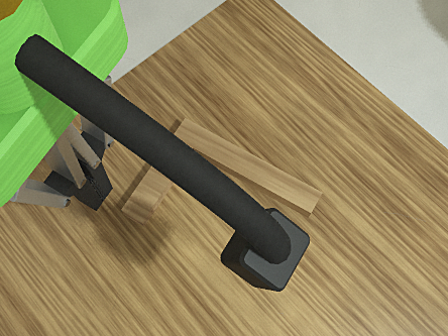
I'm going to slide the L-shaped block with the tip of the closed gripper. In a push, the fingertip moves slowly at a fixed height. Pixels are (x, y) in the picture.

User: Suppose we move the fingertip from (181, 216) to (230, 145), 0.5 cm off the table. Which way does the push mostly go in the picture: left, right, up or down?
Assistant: up

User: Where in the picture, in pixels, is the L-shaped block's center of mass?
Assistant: (213, 171)

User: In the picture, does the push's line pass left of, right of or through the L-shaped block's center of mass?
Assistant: Through it

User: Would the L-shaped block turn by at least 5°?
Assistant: No
